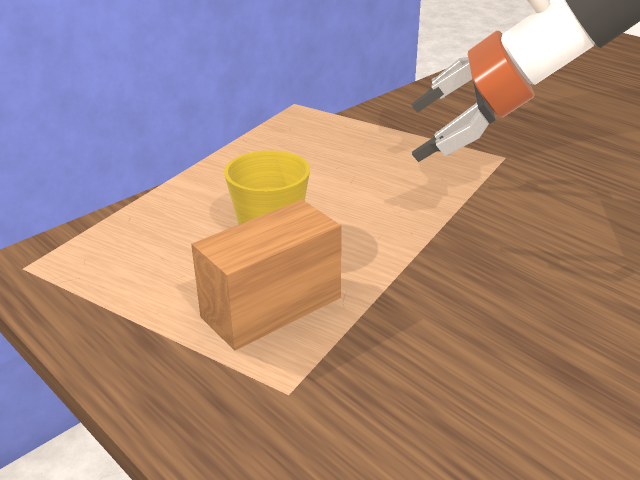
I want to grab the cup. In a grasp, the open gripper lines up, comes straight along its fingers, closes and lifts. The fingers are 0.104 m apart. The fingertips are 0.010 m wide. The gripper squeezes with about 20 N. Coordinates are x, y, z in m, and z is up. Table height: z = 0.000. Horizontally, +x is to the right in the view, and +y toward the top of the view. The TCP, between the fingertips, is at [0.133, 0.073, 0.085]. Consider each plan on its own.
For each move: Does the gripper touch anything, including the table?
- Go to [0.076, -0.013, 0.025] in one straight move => No.
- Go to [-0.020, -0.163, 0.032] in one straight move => Yes.
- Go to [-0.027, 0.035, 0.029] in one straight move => Yes.
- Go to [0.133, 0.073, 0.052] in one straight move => No.
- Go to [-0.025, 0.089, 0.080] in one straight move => No.
